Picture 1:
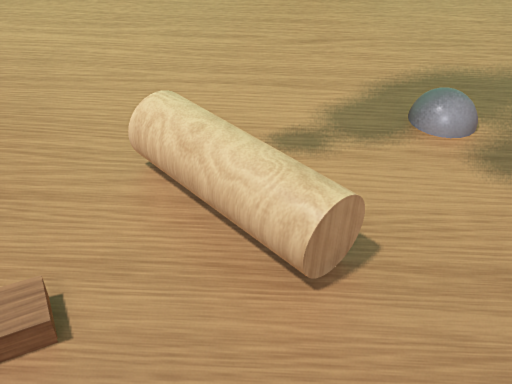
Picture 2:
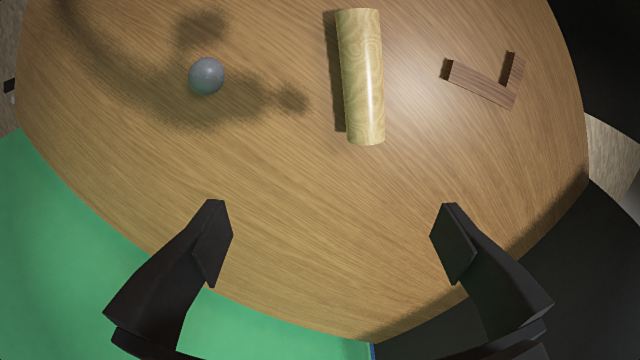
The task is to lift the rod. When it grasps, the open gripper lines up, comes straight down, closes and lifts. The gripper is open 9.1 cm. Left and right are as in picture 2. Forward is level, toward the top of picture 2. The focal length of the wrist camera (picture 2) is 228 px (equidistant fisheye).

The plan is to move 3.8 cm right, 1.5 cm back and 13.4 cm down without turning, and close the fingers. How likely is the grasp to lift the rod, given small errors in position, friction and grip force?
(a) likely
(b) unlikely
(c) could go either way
a
